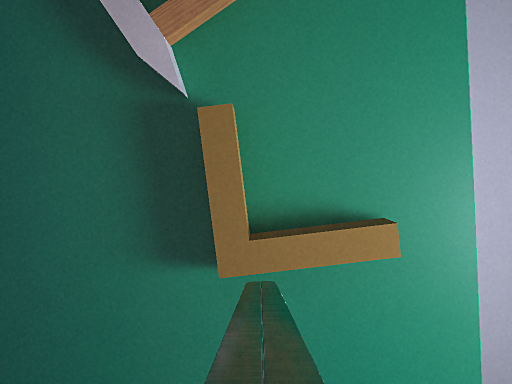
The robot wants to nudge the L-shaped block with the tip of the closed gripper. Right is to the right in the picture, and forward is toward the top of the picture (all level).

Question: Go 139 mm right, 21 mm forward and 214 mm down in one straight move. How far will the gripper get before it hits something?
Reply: About 232 mm
